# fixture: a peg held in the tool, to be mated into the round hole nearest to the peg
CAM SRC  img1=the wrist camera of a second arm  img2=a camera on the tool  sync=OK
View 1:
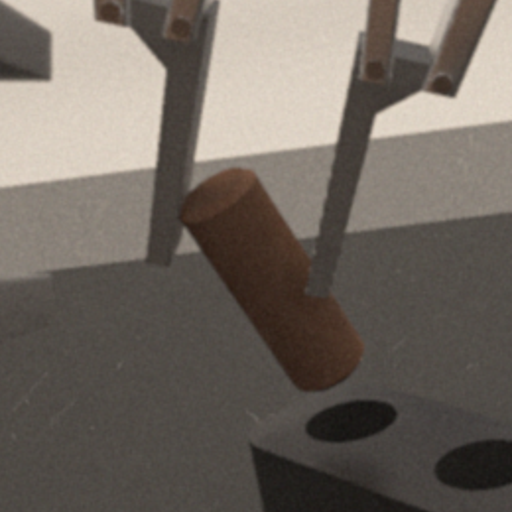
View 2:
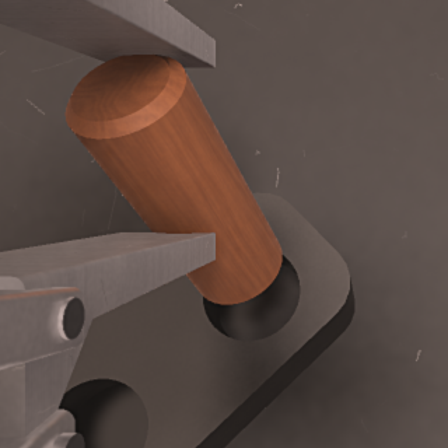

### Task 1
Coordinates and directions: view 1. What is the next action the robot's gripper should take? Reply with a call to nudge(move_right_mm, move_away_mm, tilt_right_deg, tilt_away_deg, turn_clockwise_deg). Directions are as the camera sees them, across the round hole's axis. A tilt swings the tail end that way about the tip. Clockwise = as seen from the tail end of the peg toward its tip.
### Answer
nudge(2.4, -0.5, 20, 9, 0)
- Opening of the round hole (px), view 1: (351, 420)
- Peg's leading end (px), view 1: (332, 368)
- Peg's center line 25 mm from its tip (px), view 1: (284, 296)
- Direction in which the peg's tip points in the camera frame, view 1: [0.44, 0.77, 0.46]
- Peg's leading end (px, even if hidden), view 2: (241, 269)
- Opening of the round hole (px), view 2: (251, 292)
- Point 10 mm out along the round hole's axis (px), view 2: (244, 284)
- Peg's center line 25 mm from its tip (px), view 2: (199, 206)
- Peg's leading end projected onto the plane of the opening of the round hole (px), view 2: (253, 282)
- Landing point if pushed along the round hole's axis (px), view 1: (341, 421)
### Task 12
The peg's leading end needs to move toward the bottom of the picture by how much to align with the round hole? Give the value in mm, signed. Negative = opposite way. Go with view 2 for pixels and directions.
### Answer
2.5
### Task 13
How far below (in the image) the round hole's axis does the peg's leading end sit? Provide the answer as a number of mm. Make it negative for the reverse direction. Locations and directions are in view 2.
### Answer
-2.5
